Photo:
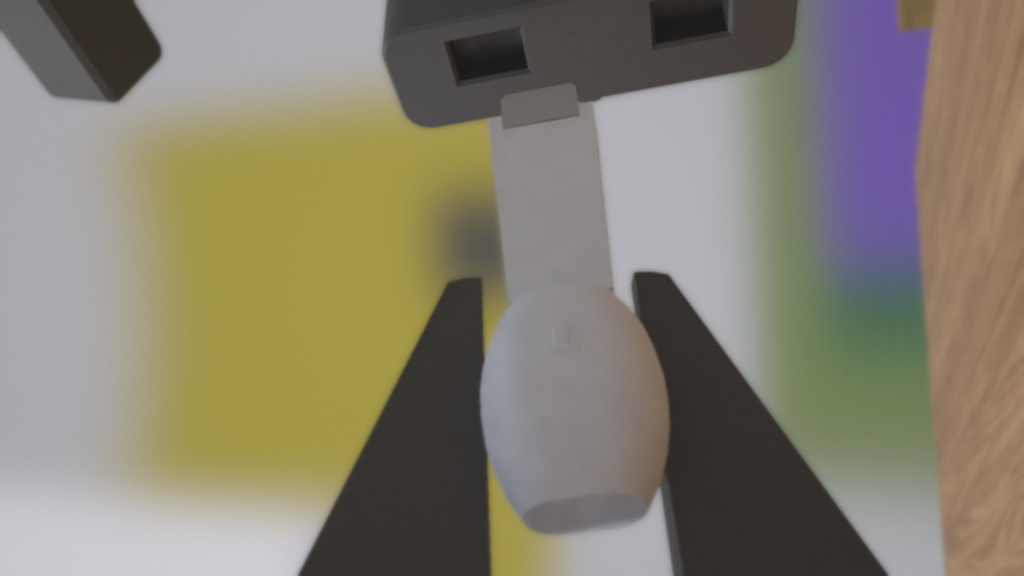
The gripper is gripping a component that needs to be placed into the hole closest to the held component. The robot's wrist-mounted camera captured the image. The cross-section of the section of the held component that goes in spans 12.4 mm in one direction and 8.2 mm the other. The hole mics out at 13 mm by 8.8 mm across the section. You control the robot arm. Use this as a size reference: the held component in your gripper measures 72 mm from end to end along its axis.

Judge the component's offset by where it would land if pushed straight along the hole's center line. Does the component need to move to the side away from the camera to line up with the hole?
Yes
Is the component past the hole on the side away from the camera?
No
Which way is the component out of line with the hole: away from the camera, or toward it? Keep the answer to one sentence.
It is out of line toward the camera.
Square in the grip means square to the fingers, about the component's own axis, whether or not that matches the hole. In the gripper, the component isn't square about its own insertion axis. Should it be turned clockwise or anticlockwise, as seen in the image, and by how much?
clockwise, 11°
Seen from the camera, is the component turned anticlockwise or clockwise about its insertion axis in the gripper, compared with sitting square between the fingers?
Anticlockwise
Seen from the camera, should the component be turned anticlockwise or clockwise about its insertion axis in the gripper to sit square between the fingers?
Clockwise
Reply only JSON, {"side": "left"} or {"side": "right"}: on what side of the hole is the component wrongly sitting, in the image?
{"side": "right"}
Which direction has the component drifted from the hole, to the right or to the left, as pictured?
It has drifted to the right.
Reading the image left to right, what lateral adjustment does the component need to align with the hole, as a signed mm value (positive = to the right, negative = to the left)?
-8.4 mm
